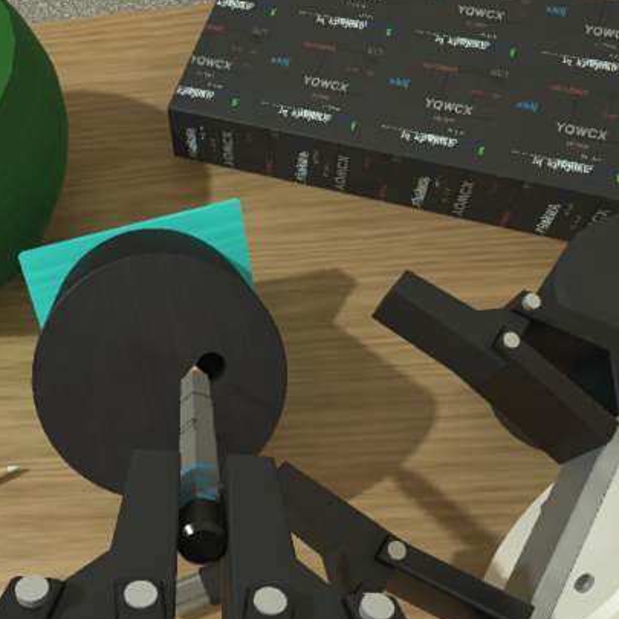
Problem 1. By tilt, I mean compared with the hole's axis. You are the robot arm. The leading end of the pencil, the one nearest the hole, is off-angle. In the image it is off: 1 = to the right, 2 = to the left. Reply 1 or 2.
1
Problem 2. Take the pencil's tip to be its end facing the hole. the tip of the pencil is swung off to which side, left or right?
right
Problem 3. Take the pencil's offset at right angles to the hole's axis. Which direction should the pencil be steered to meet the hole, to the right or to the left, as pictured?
It should be steered to the right.
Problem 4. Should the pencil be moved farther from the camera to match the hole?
Yes
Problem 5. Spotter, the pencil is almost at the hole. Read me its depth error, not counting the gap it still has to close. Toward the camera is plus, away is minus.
+3.5 mm
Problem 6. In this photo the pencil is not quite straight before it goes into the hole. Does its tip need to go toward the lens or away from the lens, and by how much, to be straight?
Toward the lens, 3°
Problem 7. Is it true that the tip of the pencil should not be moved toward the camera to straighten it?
No
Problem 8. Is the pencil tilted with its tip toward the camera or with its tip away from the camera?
It's tilted 3° with its tip away from the camera.
